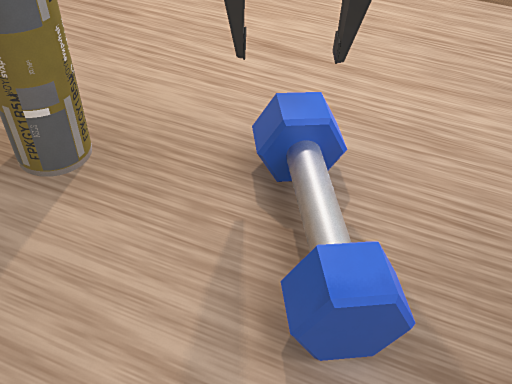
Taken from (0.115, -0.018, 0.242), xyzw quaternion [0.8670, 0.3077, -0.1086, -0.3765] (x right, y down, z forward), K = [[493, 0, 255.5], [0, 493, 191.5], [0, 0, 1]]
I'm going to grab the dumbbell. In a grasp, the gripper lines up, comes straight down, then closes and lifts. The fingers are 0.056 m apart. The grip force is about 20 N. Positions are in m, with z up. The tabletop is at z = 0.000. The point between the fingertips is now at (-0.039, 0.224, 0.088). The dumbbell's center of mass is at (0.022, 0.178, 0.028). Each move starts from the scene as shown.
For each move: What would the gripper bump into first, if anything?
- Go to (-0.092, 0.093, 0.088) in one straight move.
Nothing
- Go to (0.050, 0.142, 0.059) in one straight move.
Nothing
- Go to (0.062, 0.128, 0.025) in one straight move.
The dumbbell
